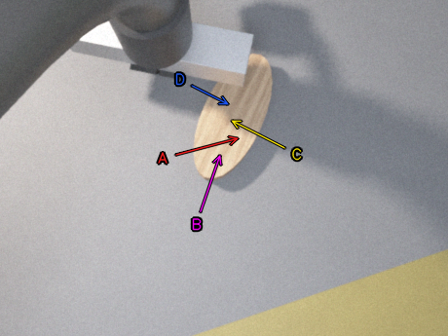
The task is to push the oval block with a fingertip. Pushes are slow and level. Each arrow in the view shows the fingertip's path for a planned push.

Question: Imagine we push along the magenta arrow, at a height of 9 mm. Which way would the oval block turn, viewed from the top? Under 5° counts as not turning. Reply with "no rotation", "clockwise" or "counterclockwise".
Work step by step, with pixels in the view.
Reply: The push goes from [200, 211] to [219, 156].
In the view, it goes mostly up.
The center of mass is at [232, 118].
The push's line passes through the center of mass.
Pushing up, through the center of mass, slides it with almost no turn.
Answer: no rotation
